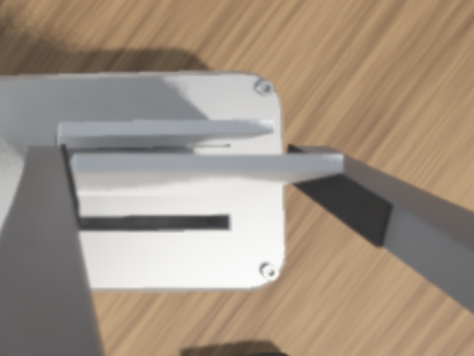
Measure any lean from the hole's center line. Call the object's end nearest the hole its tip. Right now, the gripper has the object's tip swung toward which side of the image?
Left

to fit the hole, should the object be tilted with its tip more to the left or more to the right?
right

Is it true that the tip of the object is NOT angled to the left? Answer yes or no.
no

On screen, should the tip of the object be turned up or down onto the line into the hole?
up

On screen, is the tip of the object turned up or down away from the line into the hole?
down

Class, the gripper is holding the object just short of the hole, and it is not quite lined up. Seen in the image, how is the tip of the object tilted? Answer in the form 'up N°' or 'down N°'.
down 6°

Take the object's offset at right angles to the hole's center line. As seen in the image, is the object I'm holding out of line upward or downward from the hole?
upward

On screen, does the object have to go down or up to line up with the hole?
Down
